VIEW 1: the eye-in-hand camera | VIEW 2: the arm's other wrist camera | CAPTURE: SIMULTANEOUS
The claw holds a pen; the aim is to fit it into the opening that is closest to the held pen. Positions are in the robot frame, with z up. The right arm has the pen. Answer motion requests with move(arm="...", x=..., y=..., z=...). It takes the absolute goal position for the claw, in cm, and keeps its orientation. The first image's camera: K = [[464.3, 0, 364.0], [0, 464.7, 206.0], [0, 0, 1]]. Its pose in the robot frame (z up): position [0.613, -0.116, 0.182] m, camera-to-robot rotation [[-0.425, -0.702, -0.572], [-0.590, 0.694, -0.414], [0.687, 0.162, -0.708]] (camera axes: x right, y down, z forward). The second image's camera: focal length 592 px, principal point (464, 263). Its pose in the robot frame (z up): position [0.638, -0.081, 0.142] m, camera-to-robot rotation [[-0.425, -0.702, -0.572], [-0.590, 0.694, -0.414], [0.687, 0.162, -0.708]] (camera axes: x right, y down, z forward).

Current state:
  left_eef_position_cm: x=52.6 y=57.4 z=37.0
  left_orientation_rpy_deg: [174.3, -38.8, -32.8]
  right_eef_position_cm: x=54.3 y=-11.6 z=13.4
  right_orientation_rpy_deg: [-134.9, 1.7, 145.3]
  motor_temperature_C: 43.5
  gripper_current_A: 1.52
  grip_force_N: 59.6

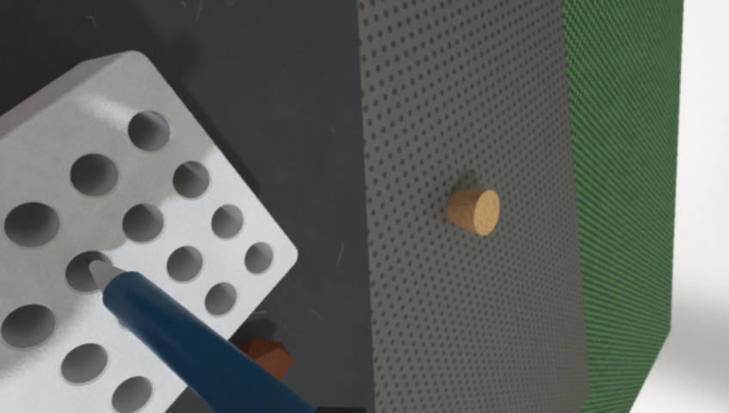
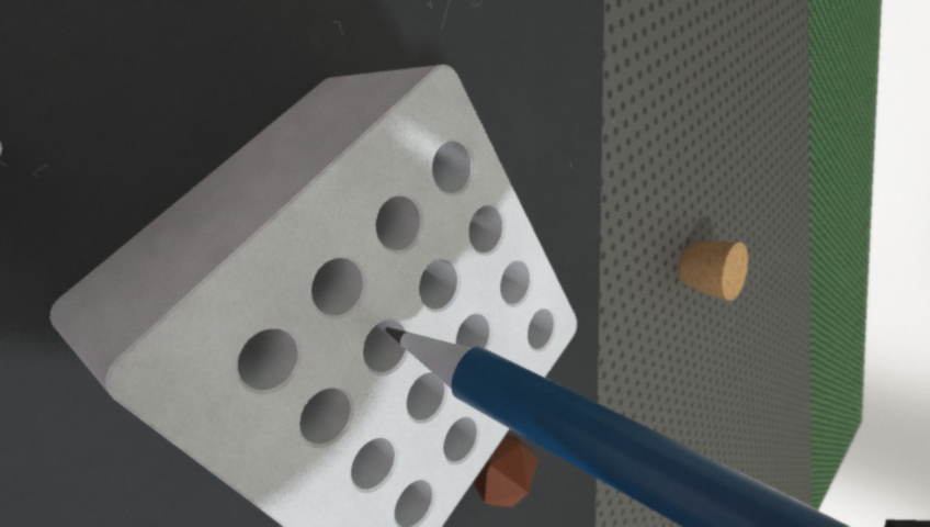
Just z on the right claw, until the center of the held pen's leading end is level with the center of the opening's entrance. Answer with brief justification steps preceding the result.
Now at x=54.3 y=-11.6 z=13.4
Move by x=0.0 y=0.0 z=-0.1
x: 54.3 + 0.0 = 54.3
y: -11.6 + 0.0 = -11.6
z: 13.4 - 0.1 = 13.3
Final answer: move(arm="right", x=54.3, y=-11.6, z=13.3)
